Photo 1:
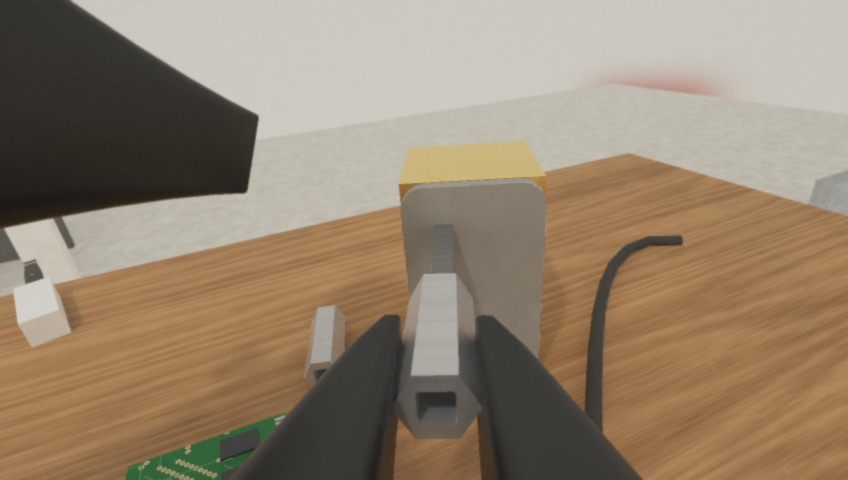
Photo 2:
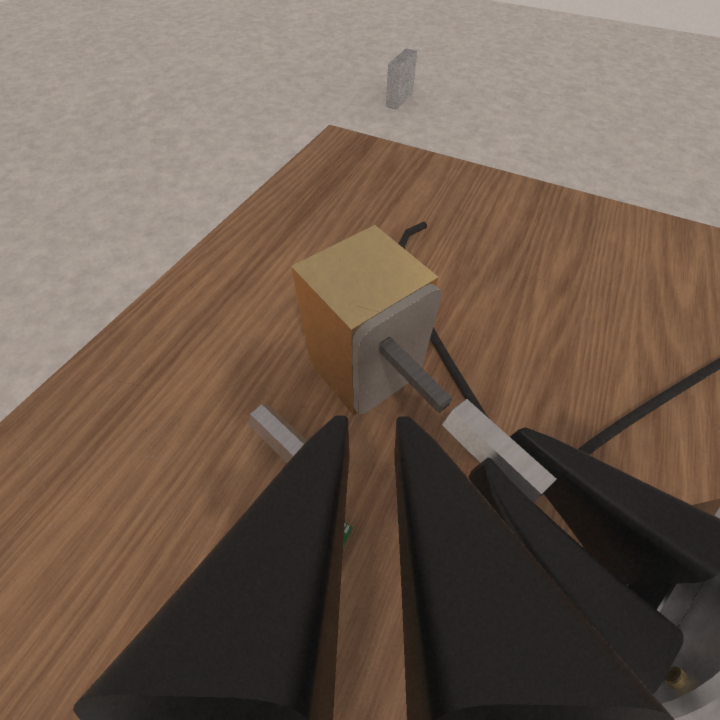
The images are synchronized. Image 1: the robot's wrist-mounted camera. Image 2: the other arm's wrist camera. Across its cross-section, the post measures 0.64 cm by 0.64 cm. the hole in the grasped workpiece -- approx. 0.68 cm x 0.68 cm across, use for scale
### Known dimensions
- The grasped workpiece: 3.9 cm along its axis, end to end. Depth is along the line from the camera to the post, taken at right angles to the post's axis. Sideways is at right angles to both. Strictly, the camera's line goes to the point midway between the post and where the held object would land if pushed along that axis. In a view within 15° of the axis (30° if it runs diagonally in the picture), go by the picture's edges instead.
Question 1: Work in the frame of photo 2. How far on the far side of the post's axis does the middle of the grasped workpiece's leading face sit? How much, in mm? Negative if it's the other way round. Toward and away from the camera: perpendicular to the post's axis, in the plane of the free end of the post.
-2.6

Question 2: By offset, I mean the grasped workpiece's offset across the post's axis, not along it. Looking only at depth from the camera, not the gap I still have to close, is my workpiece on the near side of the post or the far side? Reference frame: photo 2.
It's on the near side.

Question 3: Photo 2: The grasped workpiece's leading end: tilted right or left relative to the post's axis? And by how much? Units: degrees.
2° left

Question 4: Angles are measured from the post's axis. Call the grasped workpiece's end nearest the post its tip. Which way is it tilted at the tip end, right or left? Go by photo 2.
left

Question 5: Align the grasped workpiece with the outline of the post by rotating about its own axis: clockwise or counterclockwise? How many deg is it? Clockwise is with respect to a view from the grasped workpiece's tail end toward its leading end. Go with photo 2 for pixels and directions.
1° counterclockwise

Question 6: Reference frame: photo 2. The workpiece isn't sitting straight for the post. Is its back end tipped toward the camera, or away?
Toward

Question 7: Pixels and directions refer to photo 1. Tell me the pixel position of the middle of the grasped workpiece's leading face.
(440, 297)

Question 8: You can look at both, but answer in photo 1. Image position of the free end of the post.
(442, 295)

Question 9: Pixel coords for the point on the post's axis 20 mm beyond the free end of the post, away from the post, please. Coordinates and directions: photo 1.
(442, 346)

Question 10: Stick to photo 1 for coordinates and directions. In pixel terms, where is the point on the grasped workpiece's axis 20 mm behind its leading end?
(439, 344)

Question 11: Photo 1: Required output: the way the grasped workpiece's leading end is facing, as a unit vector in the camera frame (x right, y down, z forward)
[0.04, -0.38, 0.93]

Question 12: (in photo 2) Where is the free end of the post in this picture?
(446, 406)

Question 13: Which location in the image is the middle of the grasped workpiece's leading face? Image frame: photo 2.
(456, 413)

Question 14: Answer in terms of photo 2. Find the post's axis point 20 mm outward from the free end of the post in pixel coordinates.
(484, 445)

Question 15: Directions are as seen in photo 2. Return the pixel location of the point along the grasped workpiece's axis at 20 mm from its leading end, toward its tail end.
(497, 451)

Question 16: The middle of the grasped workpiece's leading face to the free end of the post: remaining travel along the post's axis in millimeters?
5.0 mm

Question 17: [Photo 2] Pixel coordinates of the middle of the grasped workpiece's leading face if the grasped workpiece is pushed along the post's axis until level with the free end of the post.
(446, 403)

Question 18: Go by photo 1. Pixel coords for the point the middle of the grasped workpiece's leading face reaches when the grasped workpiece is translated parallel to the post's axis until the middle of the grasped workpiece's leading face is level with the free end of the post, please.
(441, 286)
